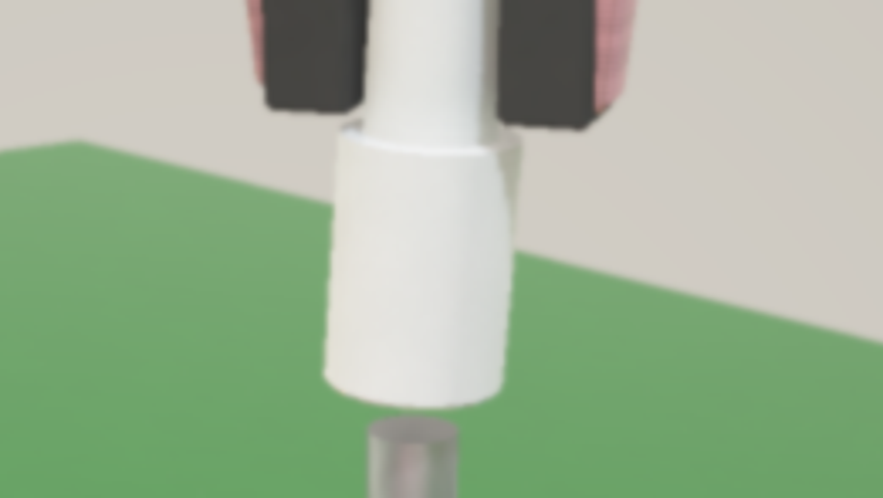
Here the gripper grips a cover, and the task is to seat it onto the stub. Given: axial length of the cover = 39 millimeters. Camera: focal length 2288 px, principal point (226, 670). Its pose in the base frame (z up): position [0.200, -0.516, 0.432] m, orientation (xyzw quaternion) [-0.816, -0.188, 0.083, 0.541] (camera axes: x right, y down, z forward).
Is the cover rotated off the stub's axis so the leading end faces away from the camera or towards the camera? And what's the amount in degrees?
1 deg away
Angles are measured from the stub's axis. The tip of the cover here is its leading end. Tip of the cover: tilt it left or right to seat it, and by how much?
Right by 3°
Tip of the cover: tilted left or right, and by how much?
Left by 3°
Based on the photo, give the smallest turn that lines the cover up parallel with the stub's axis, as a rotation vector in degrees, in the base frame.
[0, -3, 0]
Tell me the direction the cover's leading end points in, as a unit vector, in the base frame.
[0.02, 0.03, -1.00]
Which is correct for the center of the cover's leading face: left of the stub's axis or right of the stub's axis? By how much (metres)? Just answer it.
0.000 m
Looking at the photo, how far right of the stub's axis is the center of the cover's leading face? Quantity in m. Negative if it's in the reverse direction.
0.000
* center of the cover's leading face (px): (412, 381)
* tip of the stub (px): (412, 429)
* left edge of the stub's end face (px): (367, 428)
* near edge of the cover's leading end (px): (412, 409)
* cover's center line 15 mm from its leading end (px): (427, 180)
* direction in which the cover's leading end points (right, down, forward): [-0.04, 0.91, 0.42]
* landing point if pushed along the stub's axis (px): (411, 430)
